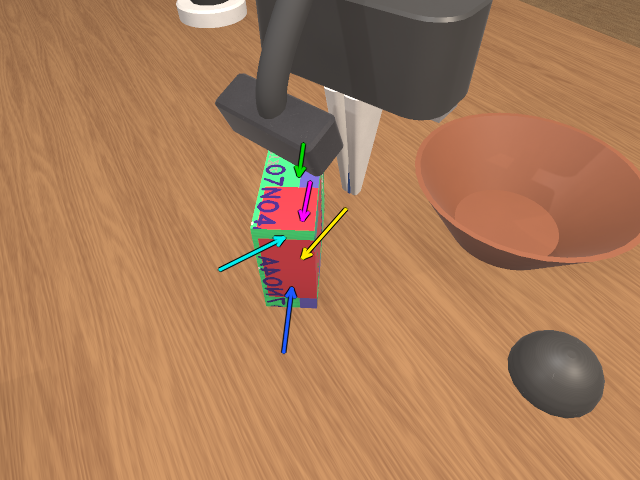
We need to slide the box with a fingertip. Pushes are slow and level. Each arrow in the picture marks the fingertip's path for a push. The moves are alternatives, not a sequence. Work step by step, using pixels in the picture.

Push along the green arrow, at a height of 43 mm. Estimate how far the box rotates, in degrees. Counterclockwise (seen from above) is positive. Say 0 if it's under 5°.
Center of mass: (294, 218)
Path: (303, 144) to (299, 175)
The line of the push goes through the center of mass.
That leaves almost no lever to turn it.
Answer: 0

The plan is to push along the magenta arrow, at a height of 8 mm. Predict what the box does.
Center of mass: (294, 218)
Path: (310, 182) to (302, 219)
The line of the push goes through the center of mass.
That leaves almost no lever to turn it.
Answer: It slides along with almost no turn.

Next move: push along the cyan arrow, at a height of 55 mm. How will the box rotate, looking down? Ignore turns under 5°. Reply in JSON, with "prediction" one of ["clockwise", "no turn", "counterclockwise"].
Center of mass: (294, 218)
Path: (220, 269) to (283, 237)
Looking along the push, its line passes 26 mm right of the center of mass.
Pushing on the right turns it counterclockwise.
Answer: {"prediction": "counterclockwise"}
